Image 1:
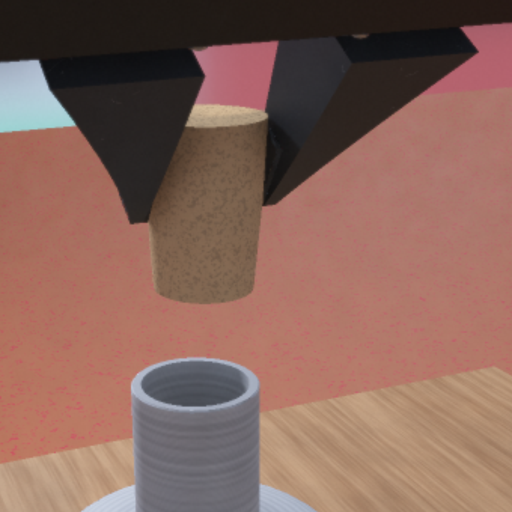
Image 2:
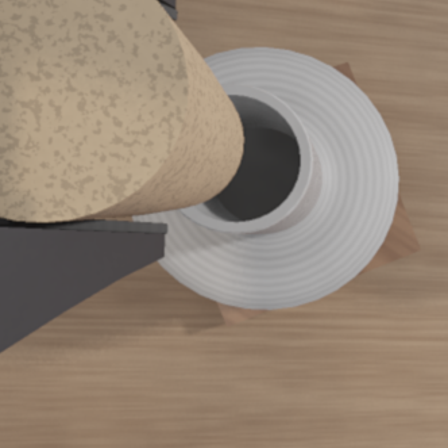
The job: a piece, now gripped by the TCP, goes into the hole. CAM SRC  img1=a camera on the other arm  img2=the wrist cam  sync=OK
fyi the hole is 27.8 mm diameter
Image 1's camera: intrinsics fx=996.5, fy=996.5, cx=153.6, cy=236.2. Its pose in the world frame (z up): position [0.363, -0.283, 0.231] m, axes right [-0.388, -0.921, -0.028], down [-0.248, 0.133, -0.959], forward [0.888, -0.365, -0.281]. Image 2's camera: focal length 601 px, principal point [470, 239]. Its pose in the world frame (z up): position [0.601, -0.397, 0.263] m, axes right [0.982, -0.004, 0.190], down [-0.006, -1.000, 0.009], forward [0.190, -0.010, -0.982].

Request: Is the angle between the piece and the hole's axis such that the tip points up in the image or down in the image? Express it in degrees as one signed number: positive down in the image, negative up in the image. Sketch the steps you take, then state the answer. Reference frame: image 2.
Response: Tip at [169, 138]
30 mm back along its center line: [90, 103]
If it were straight, that would be at [95, 100]
The difference has a component of 3.1 px down in the image
At about 8.21 px/mm, that's 3.1 / 8.21 = 0.4 mm
Its tail end leans asin(0.4 / 30) = 1° that way, so its tip points up in the image
Final answer: -1

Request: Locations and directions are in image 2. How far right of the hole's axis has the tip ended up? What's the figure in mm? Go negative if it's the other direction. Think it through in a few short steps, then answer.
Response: Tip at [169, 138], hole at [235, 158]
Gap along the axis ≈ 27.7 mm
Pushed straight in, it lands at [208, 158]
Its miss has a component of 27.1 px left
Scale that way ≈ 4.87 px/mm
Offset = 27.1 / 4.87 = 5.6 mm
Final answer: -5.6

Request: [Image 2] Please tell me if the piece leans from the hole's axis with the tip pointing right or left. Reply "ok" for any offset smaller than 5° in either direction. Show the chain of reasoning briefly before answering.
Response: Tip at [169, 138]
30 mm back along its center line: [90, 103]
If it were straight, that would be at [95, 100]
The difference has a component of 5.2 px left
At about 9.0 px/mm, that's 5.2 / 9.0 = 0.6 mm
Its tail end leans asin(0.6 / 30) = 1° that way, so its tip points right
Final answer: ok

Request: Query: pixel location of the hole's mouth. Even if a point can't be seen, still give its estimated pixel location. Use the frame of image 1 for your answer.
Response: [195, 382]

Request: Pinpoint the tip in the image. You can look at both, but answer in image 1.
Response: [203, 286]

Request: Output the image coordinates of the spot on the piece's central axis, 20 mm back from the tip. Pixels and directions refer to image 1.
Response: [204, 206]

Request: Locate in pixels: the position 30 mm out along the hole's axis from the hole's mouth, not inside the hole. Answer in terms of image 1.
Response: [193, 270]

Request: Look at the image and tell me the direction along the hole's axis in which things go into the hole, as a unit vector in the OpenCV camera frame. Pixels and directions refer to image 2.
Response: [-0.19, -0.01, 0.98]

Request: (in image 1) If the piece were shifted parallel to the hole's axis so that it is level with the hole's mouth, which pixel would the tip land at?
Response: [205, 390]
